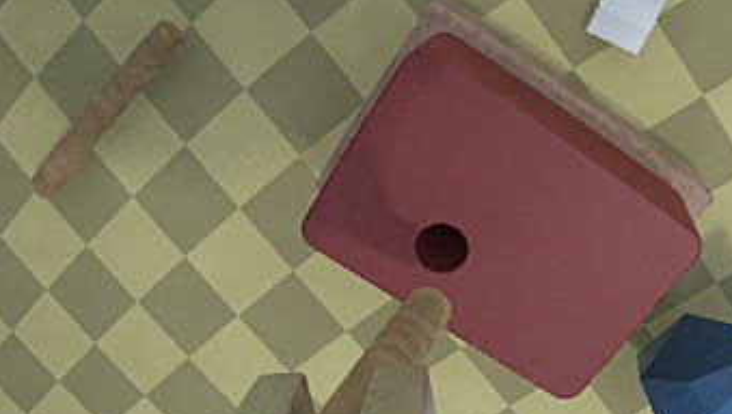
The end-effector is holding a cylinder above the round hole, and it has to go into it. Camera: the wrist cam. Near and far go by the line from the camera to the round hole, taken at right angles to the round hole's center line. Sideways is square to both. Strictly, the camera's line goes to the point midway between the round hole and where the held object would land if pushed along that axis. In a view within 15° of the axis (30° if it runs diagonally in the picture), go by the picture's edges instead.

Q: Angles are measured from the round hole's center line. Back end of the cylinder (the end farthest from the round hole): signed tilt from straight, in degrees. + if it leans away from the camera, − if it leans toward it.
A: 5°
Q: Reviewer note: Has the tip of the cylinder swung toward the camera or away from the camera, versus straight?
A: The tip has swung 5° toward the camera.
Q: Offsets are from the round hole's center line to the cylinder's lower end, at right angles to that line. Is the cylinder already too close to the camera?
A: No
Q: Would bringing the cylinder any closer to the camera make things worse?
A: No
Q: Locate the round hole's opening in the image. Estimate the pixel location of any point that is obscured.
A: (440, 249)
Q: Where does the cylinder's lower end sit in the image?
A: (430, 306)
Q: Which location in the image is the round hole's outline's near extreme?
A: (448, 225)
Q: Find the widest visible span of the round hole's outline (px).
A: 53 px
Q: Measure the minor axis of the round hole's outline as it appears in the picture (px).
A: 49 px
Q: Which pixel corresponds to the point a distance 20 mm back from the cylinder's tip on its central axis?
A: (395, 355)
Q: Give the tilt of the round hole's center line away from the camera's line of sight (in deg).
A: 22 degrees
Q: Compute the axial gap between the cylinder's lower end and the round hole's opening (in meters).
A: 0.0193 m
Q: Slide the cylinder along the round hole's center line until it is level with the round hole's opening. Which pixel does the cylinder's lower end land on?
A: (442, 269)
